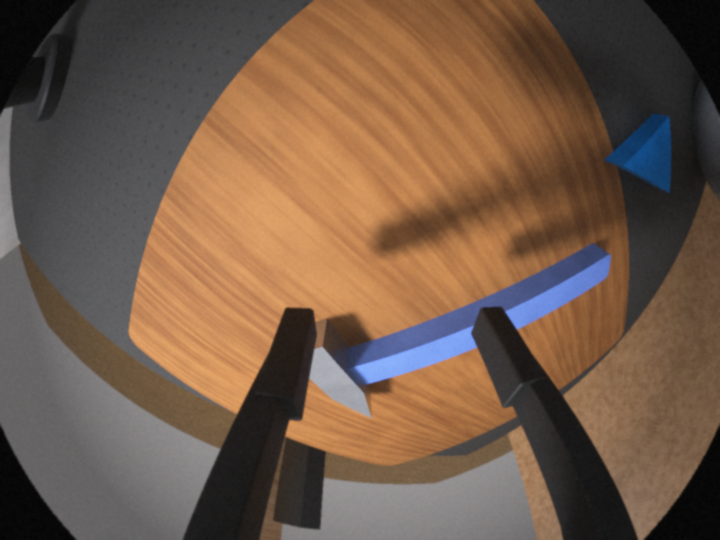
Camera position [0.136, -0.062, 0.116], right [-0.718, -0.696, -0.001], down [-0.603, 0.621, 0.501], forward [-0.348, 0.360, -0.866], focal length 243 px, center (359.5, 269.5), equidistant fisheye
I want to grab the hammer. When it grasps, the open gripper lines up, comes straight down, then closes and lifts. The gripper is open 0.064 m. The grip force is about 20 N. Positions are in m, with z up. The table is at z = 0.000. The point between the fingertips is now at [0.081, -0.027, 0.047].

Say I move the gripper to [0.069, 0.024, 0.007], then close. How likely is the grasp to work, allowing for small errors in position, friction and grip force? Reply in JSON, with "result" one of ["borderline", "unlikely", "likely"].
{"result": "unlikely"}
